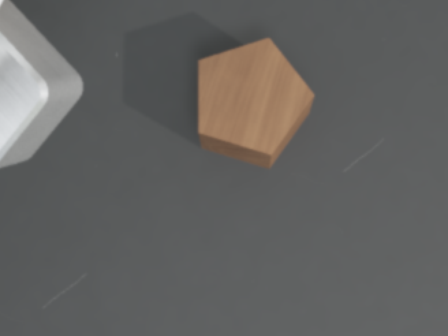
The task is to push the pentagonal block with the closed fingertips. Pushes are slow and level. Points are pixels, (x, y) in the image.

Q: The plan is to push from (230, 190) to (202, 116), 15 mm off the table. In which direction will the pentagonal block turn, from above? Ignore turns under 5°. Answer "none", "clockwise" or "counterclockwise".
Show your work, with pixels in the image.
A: In the image, it goes mostly up.
The center of mass is at (250, 105).
The push's line passes left of the center of mass.
Pushing up, left of the center of mass, turns it clockwise.
Answer: clockwise
